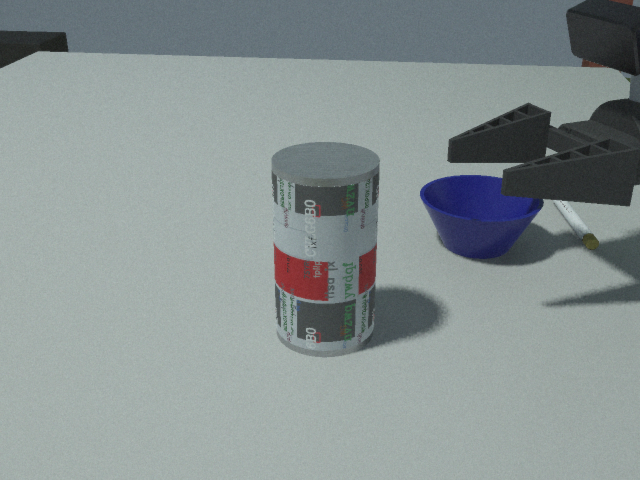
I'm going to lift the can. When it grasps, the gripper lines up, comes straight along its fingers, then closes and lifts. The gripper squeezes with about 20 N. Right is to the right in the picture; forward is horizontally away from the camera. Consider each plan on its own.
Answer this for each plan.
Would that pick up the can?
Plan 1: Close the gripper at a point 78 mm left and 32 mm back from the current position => No.
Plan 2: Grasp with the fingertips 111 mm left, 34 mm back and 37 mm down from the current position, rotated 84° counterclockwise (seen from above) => No.
